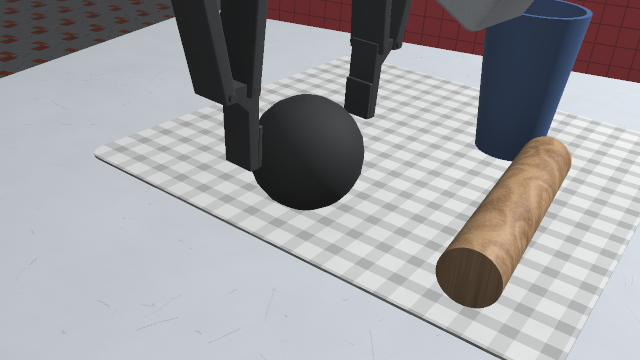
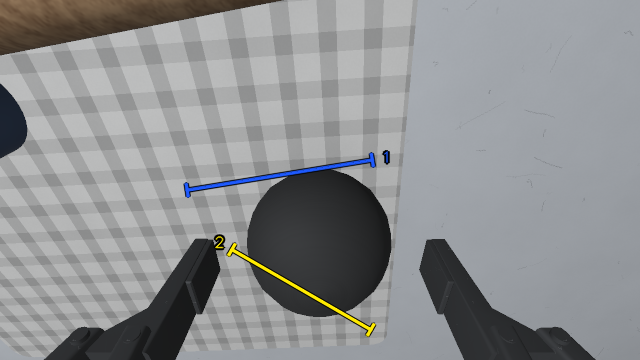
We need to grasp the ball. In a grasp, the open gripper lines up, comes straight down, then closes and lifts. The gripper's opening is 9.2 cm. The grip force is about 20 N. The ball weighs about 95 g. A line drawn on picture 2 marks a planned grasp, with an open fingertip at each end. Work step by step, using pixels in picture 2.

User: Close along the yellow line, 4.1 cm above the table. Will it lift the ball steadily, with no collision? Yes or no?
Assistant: Open fingertips: (231, 249) and (370, 329)
Way in: clear.
The fingers overlap it by 2.1 cm from their tips.
They meet a corner or a slope.
That's too steep for friction to hold.
Answer: No
